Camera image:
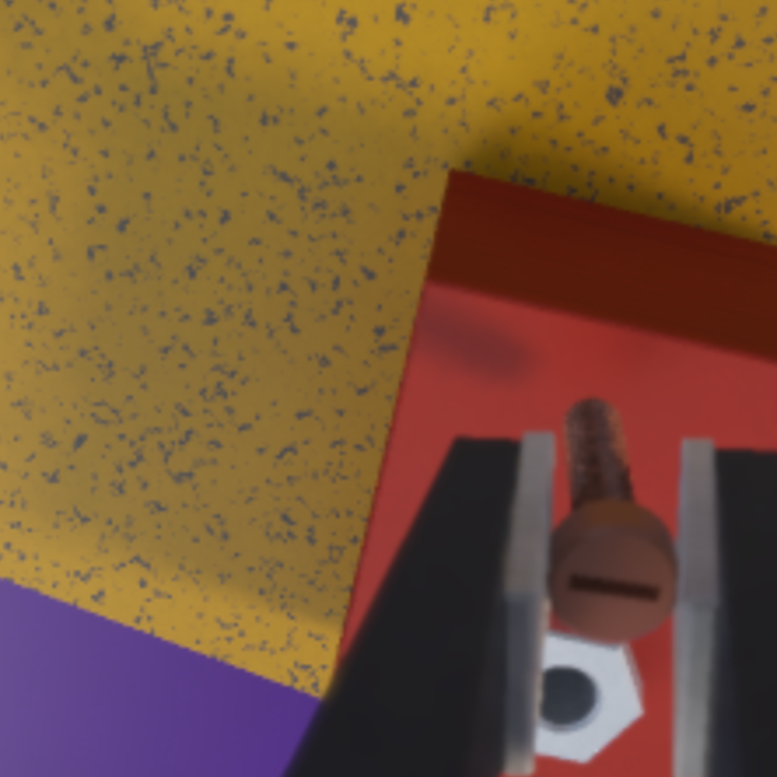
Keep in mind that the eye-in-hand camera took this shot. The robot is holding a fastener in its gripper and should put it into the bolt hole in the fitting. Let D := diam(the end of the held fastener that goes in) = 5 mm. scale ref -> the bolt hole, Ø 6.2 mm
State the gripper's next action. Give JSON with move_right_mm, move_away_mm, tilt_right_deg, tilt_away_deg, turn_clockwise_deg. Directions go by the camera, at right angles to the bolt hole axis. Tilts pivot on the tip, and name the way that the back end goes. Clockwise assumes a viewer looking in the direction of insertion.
{"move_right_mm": -1.9, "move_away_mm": 27.9, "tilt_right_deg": -4, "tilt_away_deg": 2, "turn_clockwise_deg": 0}
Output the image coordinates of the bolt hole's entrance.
(562, 699)
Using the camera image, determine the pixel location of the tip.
(591, 423)
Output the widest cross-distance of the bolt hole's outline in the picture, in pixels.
69
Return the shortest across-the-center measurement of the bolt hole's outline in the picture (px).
58
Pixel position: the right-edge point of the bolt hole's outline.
(597, 699)
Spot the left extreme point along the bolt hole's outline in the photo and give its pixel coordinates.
(527, 698)
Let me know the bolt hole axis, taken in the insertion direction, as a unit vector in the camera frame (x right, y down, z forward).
[-0.01, -0.40, 0.92]
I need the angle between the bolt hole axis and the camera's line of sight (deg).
34
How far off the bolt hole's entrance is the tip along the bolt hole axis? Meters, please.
0.001 m
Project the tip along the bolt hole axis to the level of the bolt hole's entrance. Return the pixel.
(591, 417)
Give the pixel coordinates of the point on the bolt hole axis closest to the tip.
(562, 706)
